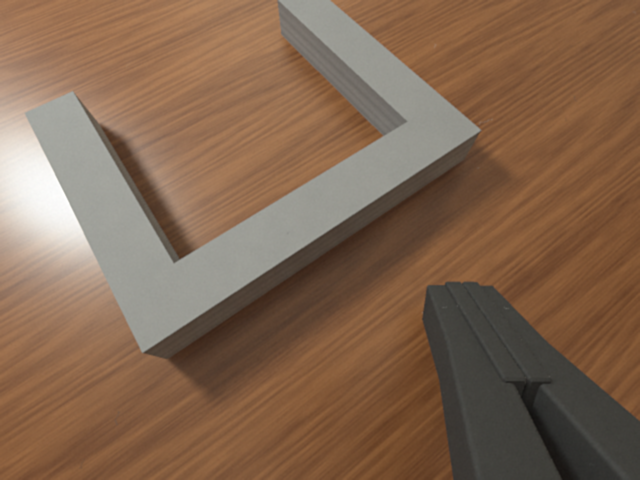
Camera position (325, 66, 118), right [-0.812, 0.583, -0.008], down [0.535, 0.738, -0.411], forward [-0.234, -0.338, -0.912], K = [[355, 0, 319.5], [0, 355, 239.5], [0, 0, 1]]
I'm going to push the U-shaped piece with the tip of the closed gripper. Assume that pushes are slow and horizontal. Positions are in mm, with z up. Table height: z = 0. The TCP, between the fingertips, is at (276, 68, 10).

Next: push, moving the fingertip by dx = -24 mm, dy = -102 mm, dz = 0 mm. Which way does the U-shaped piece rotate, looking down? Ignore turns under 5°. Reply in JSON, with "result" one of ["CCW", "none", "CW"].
{"result": "CCW"}

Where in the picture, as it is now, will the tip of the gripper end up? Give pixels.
(325, 76)

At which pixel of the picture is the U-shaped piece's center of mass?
(271, 159)

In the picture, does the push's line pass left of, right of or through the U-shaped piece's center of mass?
Right of it
